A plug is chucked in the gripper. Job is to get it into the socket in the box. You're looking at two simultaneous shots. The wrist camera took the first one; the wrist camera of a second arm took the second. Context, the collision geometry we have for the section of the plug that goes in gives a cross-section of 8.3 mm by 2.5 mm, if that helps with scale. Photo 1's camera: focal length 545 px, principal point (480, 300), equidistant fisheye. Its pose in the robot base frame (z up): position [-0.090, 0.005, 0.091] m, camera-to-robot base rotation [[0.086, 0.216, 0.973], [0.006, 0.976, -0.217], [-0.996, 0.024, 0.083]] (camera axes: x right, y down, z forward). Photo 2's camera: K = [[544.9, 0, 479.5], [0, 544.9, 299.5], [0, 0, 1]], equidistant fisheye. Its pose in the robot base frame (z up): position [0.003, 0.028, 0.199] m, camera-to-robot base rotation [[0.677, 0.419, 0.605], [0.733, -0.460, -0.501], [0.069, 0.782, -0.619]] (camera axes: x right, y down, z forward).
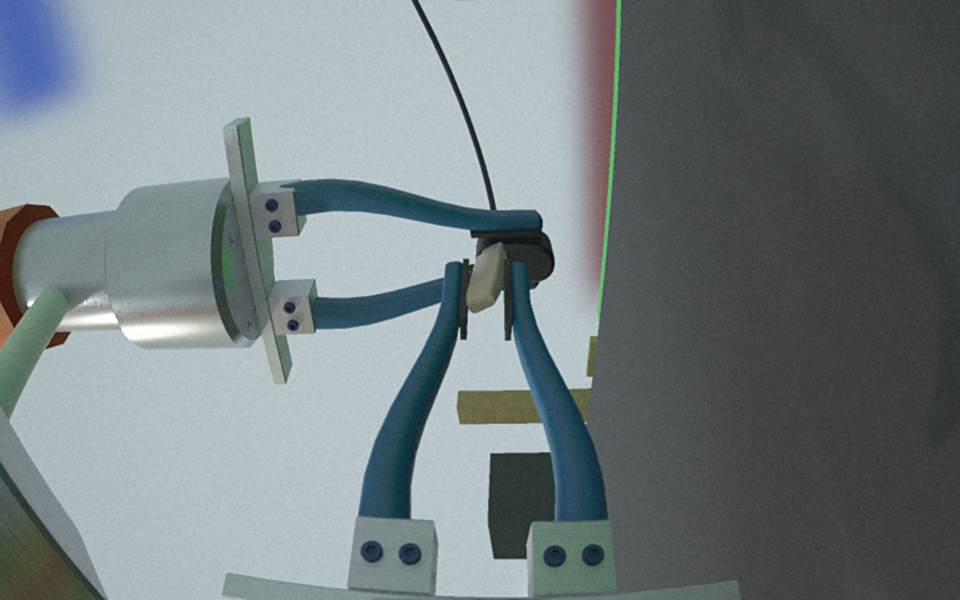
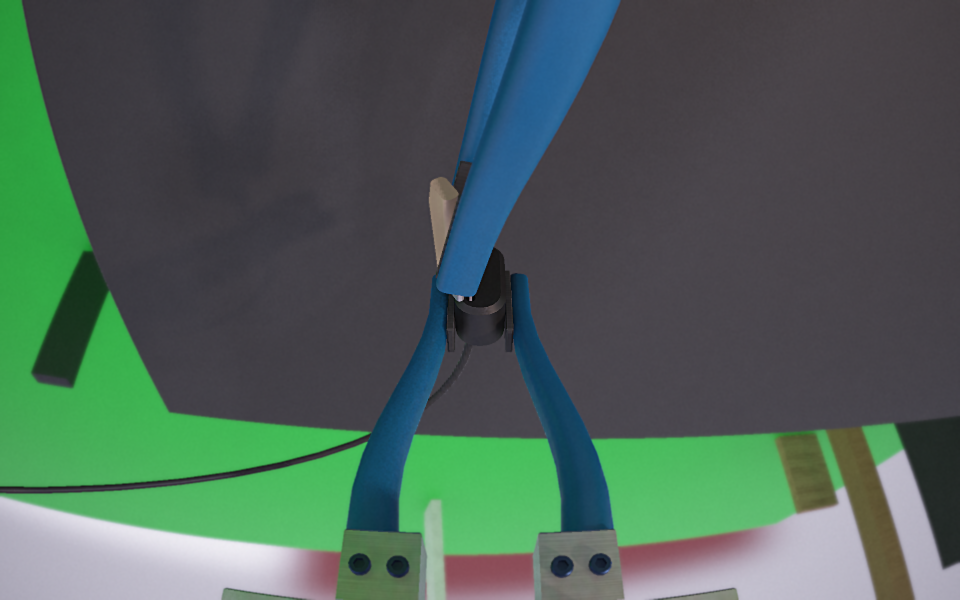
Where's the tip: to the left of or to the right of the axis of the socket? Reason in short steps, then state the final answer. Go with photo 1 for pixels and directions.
Tip at (492, 249), socket at (497, 258)
Gap along the axis ≈ 1.7 mm
Pushed straight in, it lands at (492, 247)
Its miss has a component of 4.7 px to the left
Scale that way ≈ 2.85 px/mm
Offset = 4.7 / 2.85 = 1.6 mm
=> Left
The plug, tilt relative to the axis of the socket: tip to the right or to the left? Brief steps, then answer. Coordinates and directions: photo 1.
Tip at (492, 249)
30 mm back along its center line: (484, 289)
If it were straight, that would be at (493, 291)
The difference has a component of 8.8 px to the left
At about 3.36 px/mm, that's 8.8 / 3.36 = 2.6 mm
Its rear end leans asin(2.6 / 30) = 5° that way, so its tip points to the right
=> Right
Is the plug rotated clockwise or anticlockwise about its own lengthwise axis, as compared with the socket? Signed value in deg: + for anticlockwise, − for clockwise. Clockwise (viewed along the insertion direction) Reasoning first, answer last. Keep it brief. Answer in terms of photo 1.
Across its tip, its midline runs from (482, 254) to (503, 244)
Matched to the socket, that would run from (481, 248) to (504, 249)
So it's rolled about 31° anticlockwise
=> 31
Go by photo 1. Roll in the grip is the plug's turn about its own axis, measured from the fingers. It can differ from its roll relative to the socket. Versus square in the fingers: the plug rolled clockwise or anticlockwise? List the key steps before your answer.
Across its tip, its midline runs from (482, 254) to (503, 244)
Square in the fingers, that would run from (481, 248) to (504, 249)
So it's rolled about 31° anticlockwise
=> Anticlockwise
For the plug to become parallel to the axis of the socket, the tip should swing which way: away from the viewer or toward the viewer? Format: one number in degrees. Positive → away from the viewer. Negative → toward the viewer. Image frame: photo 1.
-2
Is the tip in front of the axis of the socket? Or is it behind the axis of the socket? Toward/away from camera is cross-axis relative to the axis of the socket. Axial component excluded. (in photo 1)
In front
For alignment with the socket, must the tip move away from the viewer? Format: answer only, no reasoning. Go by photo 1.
Yes
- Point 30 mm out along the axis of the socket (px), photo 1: (498, 302)
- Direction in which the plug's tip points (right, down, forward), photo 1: [0.10, -0.48, 0.87]
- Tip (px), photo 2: (454, 291)
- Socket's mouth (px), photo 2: (470, 290)
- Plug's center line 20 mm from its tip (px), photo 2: (449, 243)
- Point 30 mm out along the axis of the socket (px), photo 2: (469, 209)
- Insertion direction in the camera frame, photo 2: [0.00, 0.65, 0.76]
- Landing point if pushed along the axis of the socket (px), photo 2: (454, 295)
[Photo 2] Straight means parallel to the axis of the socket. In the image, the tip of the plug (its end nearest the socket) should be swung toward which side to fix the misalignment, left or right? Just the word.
left
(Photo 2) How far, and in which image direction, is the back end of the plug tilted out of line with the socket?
2° to the left
